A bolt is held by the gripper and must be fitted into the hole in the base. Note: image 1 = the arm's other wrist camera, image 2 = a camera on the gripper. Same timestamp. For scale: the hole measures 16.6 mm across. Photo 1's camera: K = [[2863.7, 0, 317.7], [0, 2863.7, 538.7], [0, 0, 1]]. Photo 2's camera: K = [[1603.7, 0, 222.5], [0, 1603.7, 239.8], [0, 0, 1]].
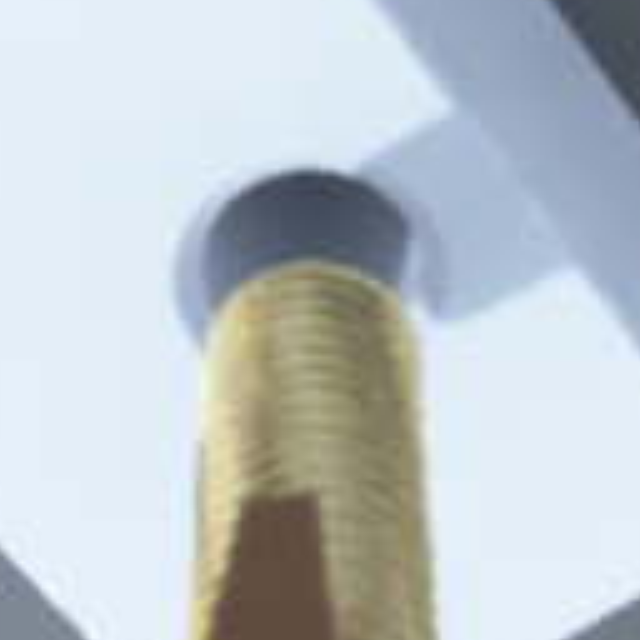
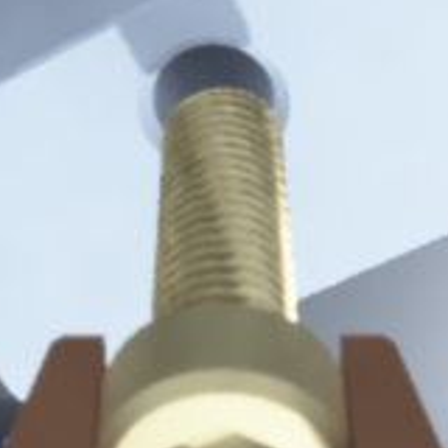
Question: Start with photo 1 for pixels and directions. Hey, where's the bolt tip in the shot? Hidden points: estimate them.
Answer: (312,354)

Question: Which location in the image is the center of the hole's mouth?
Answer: (310,280)

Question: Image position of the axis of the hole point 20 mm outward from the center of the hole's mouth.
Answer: (310,420)

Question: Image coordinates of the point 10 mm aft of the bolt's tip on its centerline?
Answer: (312,426)

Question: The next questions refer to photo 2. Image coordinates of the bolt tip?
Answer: (222,139)

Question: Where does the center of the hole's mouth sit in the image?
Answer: (213,106)

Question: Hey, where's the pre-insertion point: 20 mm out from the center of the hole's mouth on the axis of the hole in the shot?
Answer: (212,185)

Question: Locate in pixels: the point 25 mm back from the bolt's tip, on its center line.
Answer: (222,247)

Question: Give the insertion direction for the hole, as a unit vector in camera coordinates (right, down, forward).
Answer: [0.00, -0.55, 0.83]

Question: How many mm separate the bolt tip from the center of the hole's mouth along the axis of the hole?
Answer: 8.8 mm

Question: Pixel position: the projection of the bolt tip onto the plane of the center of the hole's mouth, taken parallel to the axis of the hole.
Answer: (222,106)

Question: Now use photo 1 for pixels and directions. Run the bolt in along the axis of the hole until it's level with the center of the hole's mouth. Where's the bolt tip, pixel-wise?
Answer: (312,295)

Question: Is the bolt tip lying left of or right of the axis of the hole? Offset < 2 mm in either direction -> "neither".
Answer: neither

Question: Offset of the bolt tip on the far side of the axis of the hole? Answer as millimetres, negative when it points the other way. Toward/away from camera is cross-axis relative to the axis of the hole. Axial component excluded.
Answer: 1.2

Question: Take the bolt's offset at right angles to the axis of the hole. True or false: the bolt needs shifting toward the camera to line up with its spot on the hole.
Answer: True

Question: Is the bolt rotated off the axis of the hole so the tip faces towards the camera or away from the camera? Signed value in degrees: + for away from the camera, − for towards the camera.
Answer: 0

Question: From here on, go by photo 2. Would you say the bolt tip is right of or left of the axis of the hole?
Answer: right
